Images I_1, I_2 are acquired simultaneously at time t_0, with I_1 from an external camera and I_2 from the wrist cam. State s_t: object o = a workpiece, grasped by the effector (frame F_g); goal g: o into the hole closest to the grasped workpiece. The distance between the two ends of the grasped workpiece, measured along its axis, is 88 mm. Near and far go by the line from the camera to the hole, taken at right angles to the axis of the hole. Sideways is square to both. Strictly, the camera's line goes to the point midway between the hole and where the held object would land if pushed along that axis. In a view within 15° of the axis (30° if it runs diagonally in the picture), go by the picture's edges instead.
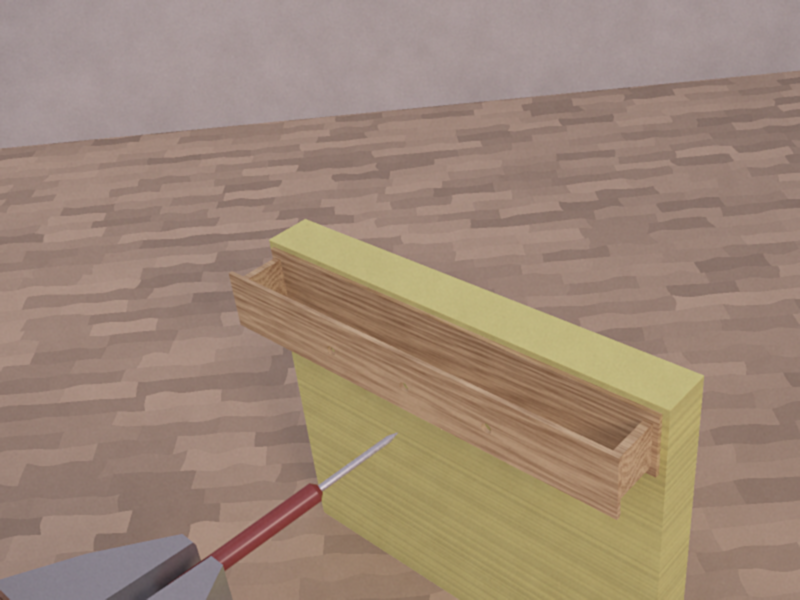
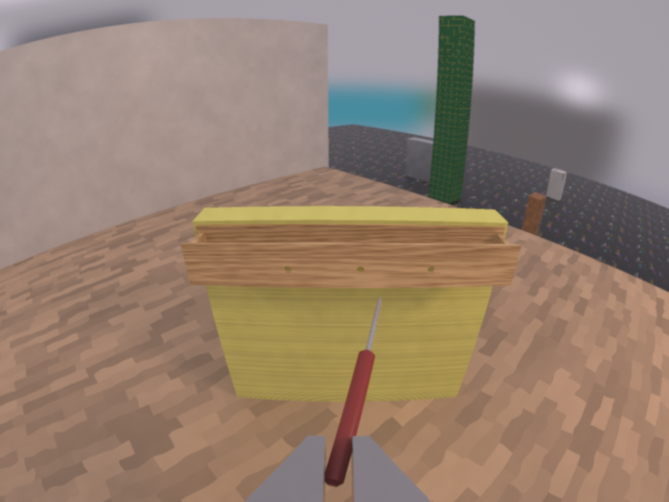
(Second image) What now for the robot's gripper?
Tilt the workpiece's tail end 16° to the right and 10° toward the viewer, pivoting on its tip. Shift the workpiece 0.008 m to the left and 0.007 m toward the viewer. Then push it straight in.
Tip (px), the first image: x=397, y=432
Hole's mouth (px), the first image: x=403, y=387
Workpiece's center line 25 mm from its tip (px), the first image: x=335, y=477
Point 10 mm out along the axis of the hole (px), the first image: x=383, y=402
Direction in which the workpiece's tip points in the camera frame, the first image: [0.79, -0.54, 0.29]
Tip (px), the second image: x=380, y=296
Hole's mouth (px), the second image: x=360, y=270
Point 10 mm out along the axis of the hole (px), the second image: x=361, y=281
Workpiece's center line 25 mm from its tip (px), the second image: x=370, y=339
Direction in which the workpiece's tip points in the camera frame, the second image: [0.25, -0.63, 0.74]
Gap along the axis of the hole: 0.014 m
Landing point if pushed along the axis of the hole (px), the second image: x=377, y=280
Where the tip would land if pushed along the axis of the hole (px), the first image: x=425, y=410
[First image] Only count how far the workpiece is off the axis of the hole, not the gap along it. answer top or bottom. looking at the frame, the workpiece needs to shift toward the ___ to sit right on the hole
top
